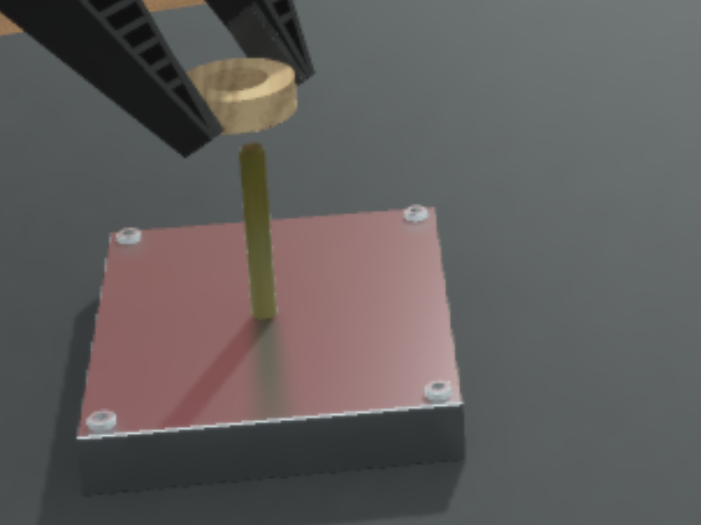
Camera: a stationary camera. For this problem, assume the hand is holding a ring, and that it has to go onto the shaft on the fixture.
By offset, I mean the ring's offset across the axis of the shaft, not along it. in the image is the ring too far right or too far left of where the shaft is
too far left
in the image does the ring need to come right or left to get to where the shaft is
right
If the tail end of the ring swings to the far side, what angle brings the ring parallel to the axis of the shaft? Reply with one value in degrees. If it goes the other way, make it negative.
0
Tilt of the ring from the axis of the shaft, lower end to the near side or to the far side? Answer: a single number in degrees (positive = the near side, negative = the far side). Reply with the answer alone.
0
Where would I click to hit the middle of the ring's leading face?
(238, 111)
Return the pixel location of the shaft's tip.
(251, 146)
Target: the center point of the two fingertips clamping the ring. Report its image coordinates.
(251, 115)
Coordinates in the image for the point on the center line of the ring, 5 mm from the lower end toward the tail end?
(237, 93)
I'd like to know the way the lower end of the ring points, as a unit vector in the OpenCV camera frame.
[0.02, 0.95, 0.32]
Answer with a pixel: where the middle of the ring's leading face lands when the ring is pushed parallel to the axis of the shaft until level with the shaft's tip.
(241, 147)
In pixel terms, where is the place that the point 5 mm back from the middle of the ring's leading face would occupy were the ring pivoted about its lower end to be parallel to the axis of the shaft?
(237, 92)
